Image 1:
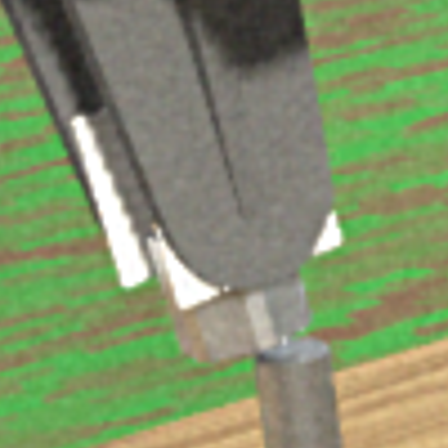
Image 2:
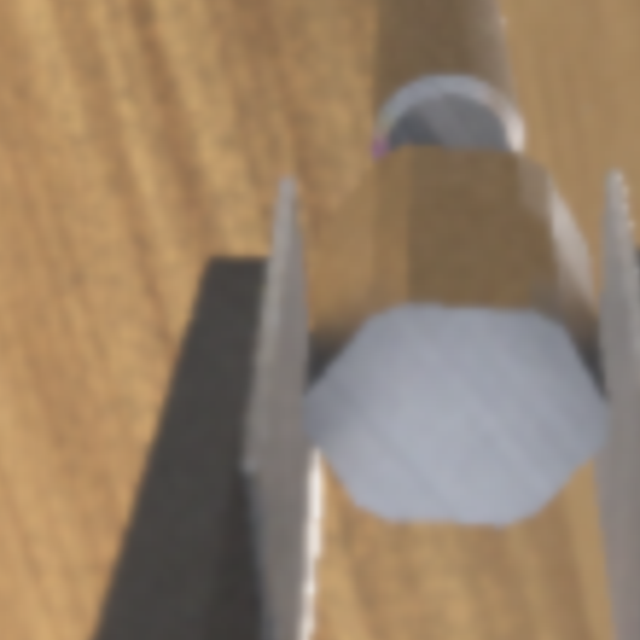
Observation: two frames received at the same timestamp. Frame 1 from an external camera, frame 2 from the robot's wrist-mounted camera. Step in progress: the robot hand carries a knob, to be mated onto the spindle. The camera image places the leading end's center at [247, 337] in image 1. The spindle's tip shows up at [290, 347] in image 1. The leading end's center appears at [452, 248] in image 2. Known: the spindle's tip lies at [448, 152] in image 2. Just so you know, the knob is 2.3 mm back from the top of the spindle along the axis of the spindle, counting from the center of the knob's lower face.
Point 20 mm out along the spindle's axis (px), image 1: [266, 173]
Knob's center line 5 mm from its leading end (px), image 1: [235, 295]
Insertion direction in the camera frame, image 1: [0.11, 0.95, 0.30]
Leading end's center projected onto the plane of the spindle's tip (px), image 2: [451, 230]
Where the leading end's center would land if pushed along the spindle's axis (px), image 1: [250, 356]

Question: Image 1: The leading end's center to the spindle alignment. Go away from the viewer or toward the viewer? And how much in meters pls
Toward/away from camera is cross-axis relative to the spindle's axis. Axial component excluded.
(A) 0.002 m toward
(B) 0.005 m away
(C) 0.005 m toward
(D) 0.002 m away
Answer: D

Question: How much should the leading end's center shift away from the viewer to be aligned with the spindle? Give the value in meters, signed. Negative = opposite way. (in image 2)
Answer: -0.005

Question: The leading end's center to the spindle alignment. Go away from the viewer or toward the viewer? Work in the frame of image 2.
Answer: Toward

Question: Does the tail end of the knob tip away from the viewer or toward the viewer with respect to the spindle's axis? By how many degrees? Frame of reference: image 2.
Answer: Away, 9 degrees

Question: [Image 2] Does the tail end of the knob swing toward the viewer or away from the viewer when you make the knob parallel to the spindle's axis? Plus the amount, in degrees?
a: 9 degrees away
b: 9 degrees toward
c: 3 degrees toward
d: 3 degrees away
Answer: b
